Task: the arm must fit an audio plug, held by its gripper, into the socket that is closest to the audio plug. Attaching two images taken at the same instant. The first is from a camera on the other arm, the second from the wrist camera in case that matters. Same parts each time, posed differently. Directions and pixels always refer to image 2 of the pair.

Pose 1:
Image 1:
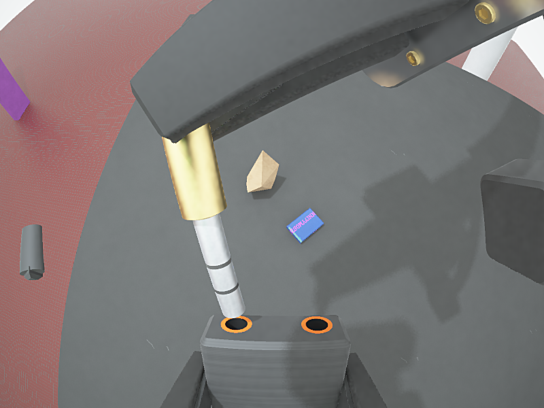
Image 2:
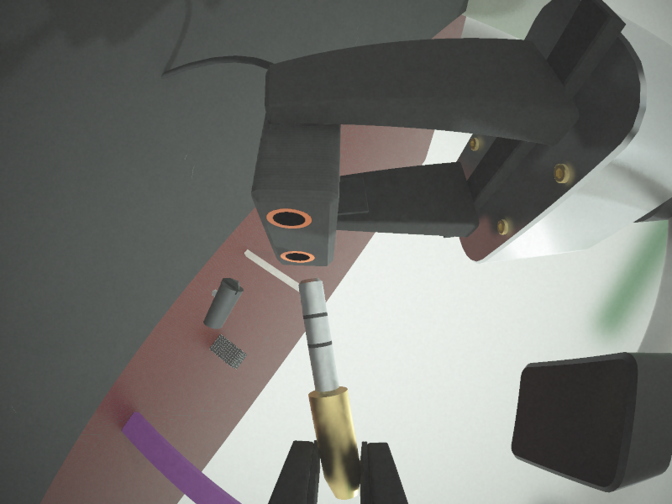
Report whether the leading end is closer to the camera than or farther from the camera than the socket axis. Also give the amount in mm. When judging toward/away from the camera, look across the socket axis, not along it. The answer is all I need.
0.7 mm closer
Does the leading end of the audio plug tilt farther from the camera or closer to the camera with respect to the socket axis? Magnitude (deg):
9° closer
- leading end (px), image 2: (309, 279)
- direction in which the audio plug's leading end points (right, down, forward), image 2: [-0.16, -0.97, 0.17]

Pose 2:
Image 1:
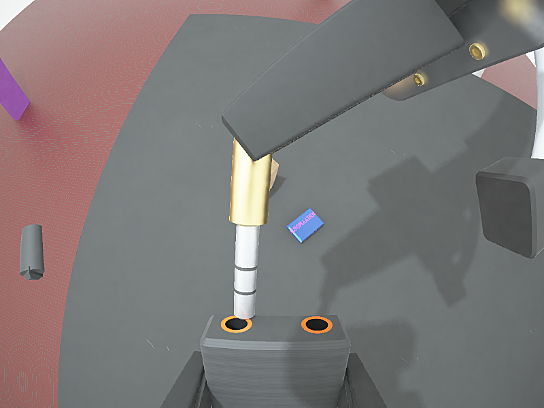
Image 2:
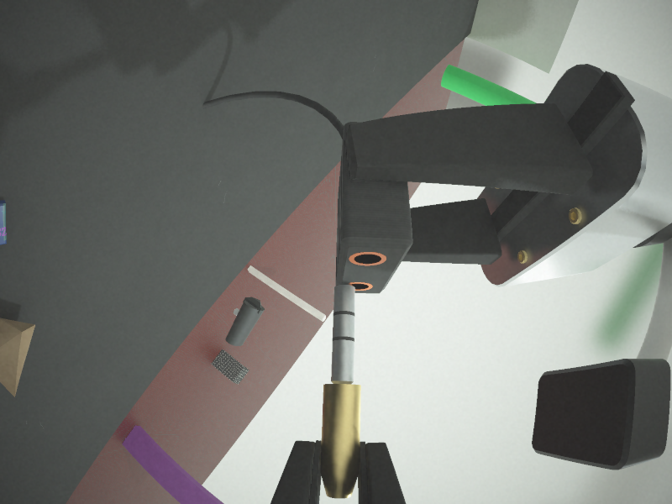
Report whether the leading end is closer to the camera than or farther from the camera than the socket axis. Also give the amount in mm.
2.1 mm closer
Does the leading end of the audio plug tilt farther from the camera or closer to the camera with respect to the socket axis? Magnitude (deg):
4° farther
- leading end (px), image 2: (344, 285)
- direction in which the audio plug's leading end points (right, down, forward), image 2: [0.03, -0.90, 0.44]

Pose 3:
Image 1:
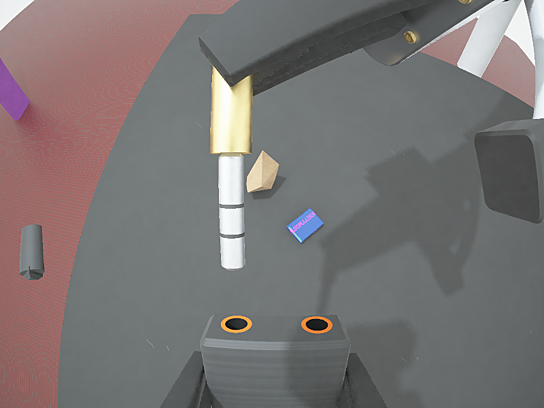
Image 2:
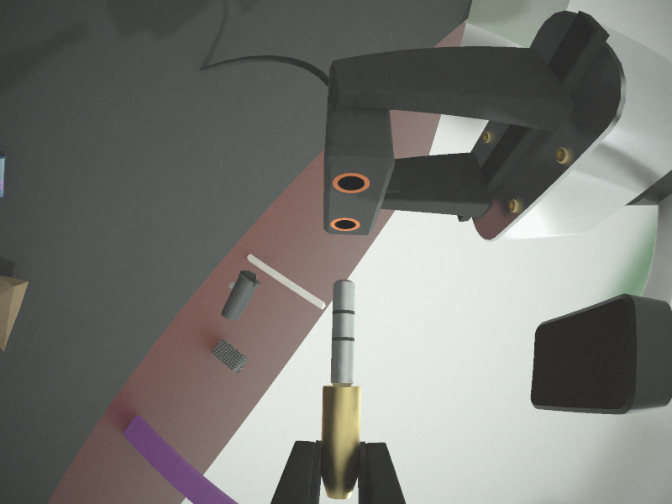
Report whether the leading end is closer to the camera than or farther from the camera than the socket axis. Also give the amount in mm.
0.0 mm
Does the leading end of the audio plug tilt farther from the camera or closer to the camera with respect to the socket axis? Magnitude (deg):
0°
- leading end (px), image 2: (344, 281)
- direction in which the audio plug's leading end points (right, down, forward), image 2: [0.03, -0.93, 0.36]
